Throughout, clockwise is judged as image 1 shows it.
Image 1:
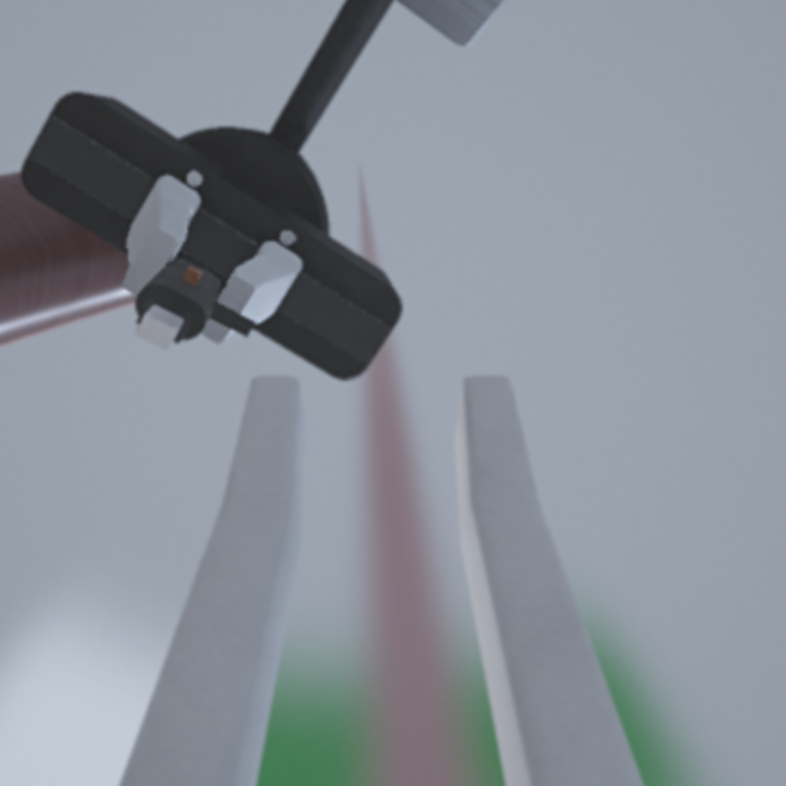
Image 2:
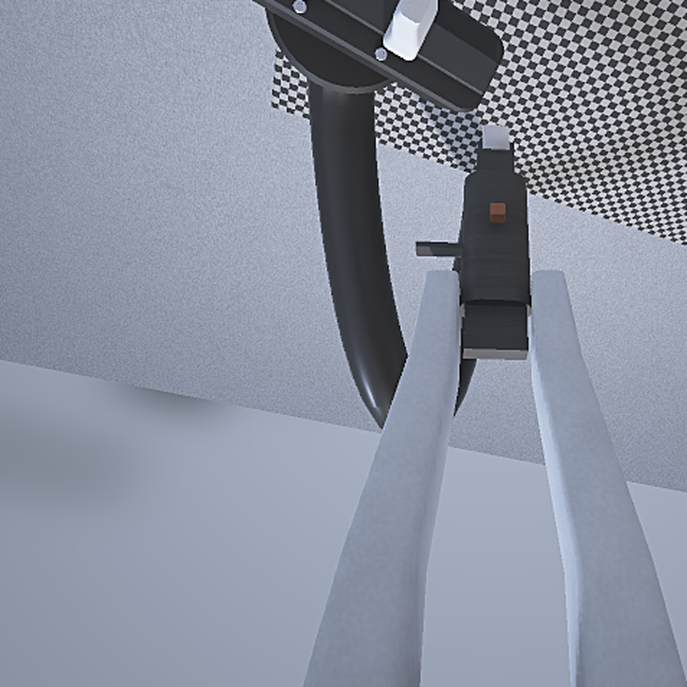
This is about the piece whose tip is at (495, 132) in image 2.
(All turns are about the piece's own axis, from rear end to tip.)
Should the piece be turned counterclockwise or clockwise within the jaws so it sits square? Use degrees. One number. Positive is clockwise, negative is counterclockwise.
3.9
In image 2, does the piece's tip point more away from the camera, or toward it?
Away
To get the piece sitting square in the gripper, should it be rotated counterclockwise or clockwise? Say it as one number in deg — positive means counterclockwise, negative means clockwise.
-3.9
